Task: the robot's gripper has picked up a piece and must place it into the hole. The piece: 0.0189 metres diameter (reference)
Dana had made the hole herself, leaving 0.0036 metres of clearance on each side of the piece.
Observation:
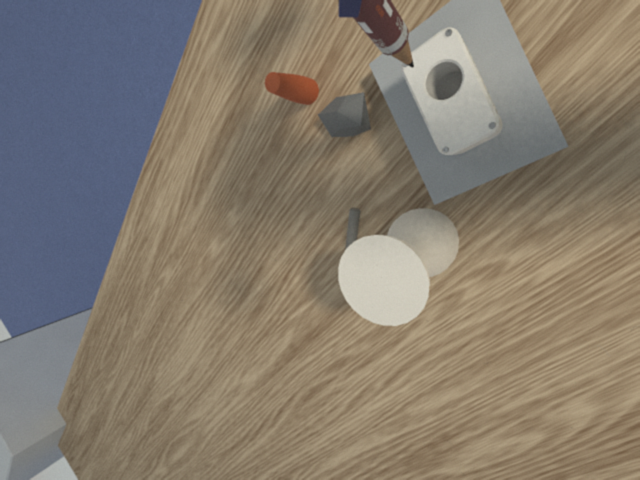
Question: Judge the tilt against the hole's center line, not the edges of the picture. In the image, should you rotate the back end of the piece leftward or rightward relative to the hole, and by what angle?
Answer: Rightward, 2°
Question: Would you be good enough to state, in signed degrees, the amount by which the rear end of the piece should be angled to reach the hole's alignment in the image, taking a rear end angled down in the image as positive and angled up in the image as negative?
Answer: +12°
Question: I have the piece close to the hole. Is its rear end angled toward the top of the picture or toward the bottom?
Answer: Top
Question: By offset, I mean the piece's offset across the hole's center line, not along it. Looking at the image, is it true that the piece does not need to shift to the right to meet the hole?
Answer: No
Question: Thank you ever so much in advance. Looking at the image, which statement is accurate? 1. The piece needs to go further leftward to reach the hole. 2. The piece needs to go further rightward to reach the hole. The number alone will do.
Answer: 2
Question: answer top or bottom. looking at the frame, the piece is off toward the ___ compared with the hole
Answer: top
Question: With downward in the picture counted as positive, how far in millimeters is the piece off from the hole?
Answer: -7 mm
